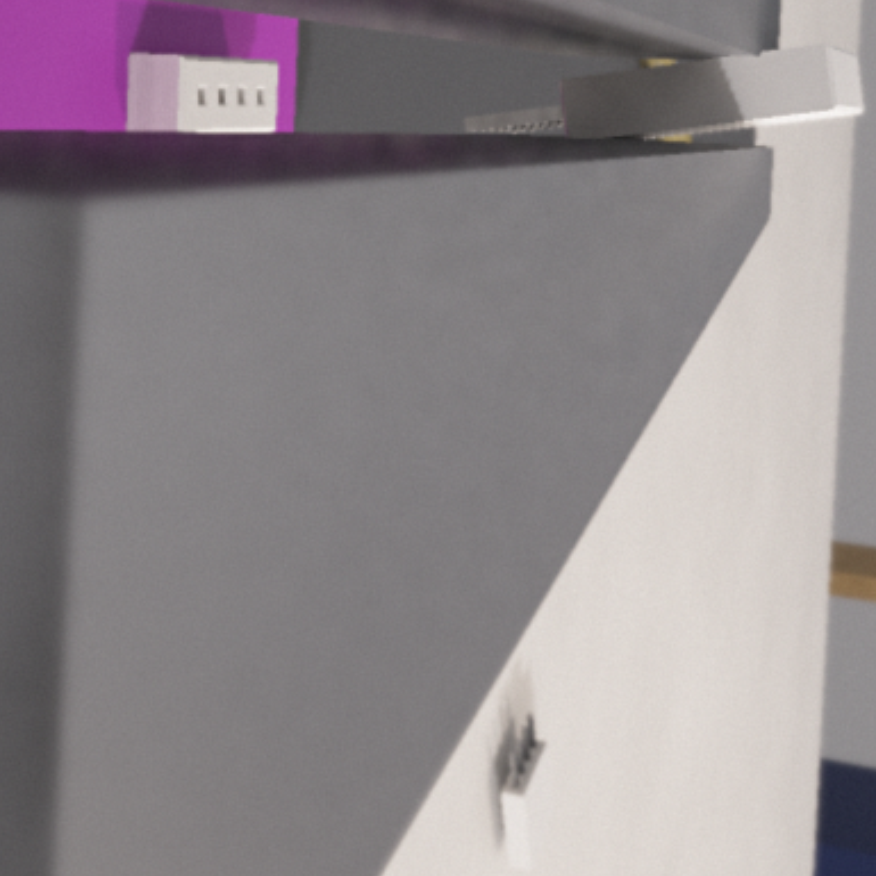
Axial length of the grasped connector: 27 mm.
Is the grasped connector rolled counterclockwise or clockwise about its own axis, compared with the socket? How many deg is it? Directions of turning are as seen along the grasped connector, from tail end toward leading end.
Clockwise, 1°

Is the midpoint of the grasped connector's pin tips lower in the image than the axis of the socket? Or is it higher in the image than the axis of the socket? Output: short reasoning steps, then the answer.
Leading end at [491, 125], socket at [233, 95]
Gap along the axis ≈ 28.9 mm
Pushed straight in, it lands at [165, 108]
Its miss has a component of 16.1 px down in the image
Scale that way ≈ 11.58 px/mm
Offset = 16.1 / 11.58 = 1.4 mm
Answer: Lower

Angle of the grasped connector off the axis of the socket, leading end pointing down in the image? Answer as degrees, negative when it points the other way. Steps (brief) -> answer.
Leading end at [491, 125]
20 mm back along its center line: [750, 92]
If it were straight, that would be at [751, 139]
The difference has a component of 46.8 px up in the image
At about 13.84 px/mm, that's 46.8 / 13.84 = 3.4 mm
Its tail end leans asin(3.4 / 20) = 10° that way, so its leading end points down in the image
Answer: 10

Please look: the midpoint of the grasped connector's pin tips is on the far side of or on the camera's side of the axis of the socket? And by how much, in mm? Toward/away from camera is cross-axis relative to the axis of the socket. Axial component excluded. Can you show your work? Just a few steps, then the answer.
Leading end at [491, 125], socket at [233, 95]
Gap along the axis ≈ 28.9 mm
Pushed straight in, it lands at [165, 108]
Its miss has a component of 66.7 px towards the camera
Scale that way ≈ 5.98 px/mm
Offset = 66.7 / 5.98 = 11.2 mm
Answer: Camera's side, 11.2 mm
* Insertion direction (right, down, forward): [-0.93, -0.05, 0.36]
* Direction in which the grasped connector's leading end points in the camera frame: [-0.93, 0.12, 0.35]
